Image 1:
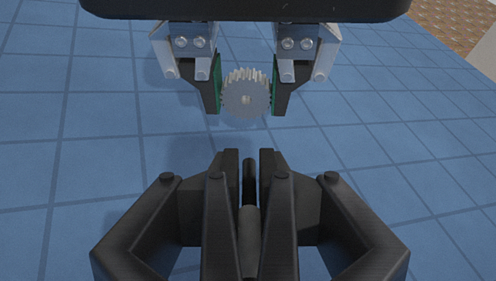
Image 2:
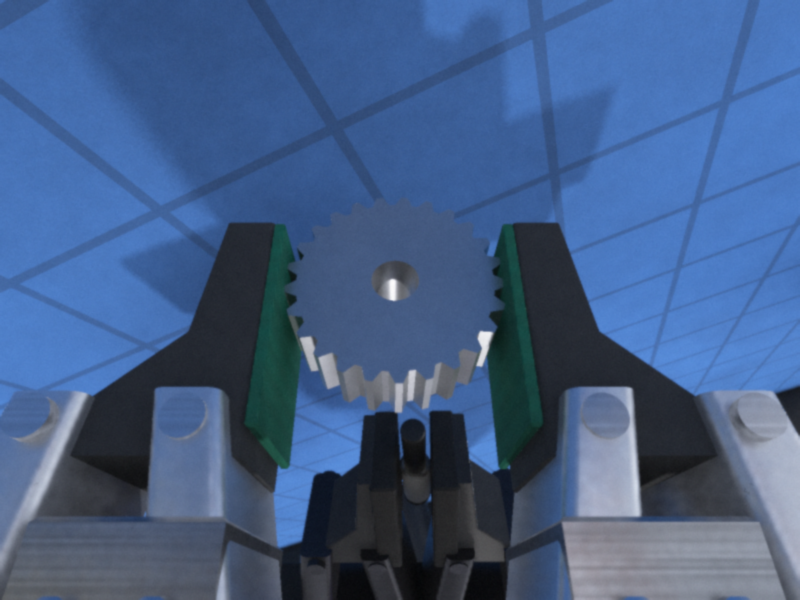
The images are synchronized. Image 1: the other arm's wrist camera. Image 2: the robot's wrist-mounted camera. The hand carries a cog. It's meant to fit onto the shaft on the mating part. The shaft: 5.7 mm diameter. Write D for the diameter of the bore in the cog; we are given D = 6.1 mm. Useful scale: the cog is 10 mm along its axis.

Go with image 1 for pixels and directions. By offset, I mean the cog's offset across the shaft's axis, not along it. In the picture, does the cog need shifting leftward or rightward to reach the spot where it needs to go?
It needs shifting rightward.
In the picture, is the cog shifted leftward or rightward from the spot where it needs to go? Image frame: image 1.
It's shifted leftward.
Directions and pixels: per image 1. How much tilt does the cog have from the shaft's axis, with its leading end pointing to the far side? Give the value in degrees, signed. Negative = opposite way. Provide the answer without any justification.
3
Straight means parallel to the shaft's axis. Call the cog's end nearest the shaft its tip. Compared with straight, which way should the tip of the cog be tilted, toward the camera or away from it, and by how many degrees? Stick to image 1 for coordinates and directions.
Toward the camera, 3°
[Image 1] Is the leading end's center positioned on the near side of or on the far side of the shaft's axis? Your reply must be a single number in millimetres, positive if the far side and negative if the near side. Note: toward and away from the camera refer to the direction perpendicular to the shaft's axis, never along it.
0.1
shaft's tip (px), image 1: (249, 161)
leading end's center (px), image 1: (246, 100)
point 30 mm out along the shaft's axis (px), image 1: (248, 118)
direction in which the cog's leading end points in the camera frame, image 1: [-0.05, 0.70, -0.71]
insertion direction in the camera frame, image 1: [0.00, 0.66, -0.75]
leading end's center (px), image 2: (395, 318)
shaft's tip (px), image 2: (412, 430)
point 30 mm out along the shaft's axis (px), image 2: (408, 369)
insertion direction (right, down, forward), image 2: [0.06, 0.56, 0.83]
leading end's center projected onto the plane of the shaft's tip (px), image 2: (406, 430)
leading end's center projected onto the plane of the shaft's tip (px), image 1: (245, 161)
